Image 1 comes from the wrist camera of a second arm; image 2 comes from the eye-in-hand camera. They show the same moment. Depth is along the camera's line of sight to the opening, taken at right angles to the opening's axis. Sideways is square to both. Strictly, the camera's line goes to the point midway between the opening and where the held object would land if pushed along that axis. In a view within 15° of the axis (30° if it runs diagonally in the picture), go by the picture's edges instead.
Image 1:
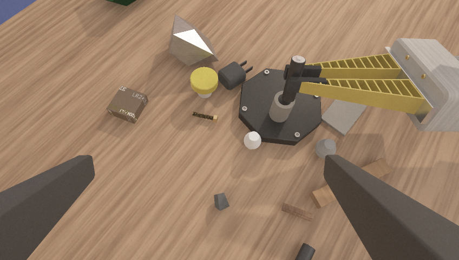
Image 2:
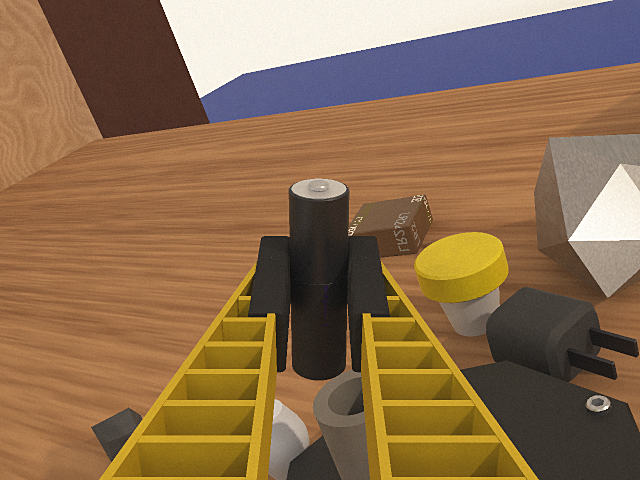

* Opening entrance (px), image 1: (284, 99)
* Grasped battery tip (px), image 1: (288, 98)
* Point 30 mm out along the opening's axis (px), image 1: (291, 84)
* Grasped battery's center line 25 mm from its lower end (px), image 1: (293, 79)
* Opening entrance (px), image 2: (355, 395)
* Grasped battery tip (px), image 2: (318, 365)
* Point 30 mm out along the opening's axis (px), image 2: (320, 303)
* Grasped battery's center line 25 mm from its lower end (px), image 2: (318, 281)
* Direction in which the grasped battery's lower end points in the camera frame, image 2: [0.00, 0.91, 0.42]
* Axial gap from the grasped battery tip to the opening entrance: 12.6 mm
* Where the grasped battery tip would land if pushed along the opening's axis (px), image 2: (333, 402)
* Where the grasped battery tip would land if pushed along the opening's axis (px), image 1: (285, 104)

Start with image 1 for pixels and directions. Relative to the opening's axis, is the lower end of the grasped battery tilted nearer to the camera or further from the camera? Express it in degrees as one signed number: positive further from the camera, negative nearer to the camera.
-17

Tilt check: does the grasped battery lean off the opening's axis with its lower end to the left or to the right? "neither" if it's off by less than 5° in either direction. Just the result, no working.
Right

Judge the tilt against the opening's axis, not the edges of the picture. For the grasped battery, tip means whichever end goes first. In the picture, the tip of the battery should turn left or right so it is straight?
left

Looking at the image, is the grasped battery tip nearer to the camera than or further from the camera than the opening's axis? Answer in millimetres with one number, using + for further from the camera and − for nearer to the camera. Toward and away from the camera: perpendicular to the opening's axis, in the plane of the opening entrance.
-5.4

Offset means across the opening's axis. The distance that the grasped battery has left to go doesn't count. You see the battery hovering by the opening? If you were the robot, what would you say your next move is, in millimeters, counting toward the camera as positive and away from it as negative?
-5.4 mm

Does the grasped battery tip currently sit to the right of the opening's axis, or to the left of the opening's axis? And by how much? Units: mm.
3.0 mm right

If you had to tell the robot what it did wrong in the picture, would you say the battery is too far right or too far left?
I'd say it's too far right.
